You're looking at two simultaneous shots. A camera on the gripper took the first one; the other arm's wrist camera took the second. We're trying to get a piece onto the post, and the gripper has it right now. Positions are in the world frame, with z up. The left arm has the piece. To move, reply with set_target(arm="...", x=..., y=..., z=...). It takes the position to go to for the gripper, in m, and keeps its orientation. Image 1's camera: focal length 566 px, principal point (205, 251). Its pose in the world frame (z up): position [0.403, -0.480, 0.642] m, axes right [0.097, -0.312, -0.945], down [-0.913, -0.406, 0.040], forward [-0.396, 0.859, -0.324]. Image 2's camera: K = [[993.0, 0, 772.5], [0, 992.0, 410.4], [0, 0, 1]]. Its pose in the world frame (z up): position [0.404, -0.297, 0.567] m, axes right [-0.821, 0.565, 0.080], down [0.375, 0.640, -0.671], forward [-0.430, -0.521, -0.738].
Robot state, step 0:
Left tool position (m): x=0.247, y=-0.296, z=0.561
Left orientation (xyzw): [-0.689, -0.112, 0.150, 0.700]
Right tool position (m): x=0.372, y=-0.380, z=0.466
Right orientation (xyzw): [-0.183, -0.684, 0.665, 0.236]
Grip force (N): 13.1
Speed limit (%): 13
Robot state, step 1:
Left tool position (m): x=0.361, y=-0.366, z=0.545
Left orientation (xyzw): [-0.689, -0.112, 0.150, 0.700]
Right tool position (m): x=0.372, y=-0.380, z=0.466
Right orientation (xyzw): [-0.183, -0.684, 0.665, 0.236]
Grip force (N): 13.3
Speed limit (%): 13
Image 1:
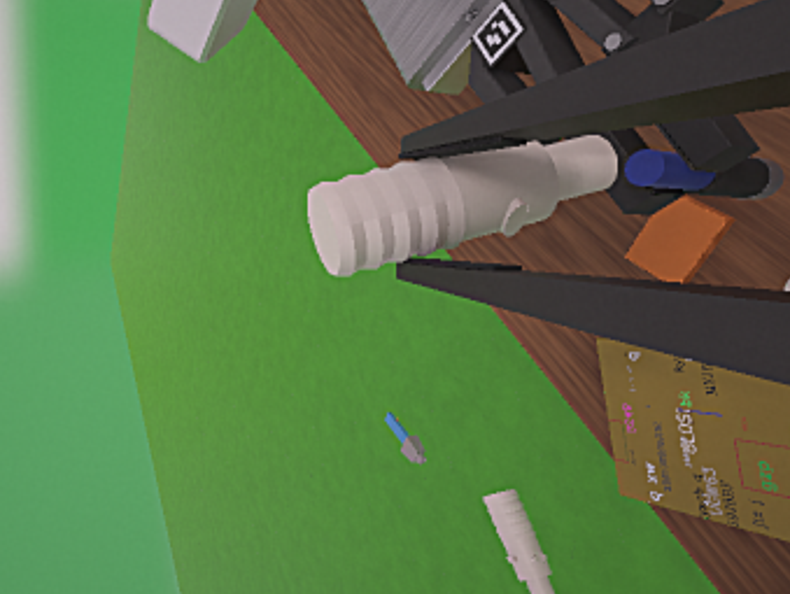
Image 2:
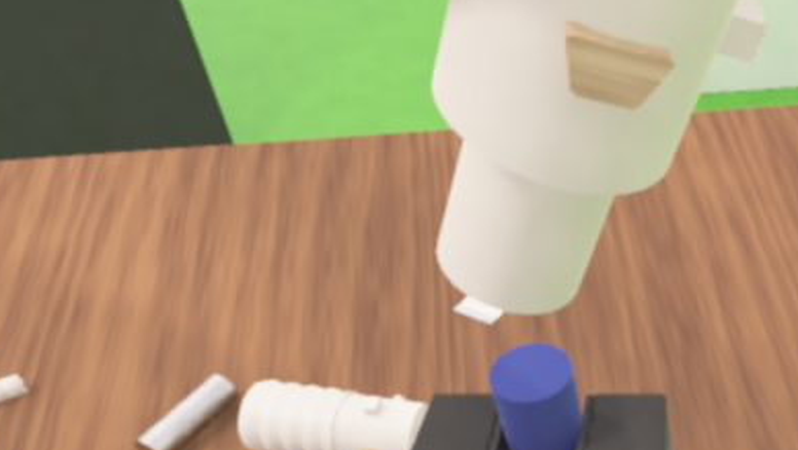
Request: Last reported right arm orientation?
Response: [-0.183, -0.684, 0.665, 0.236]
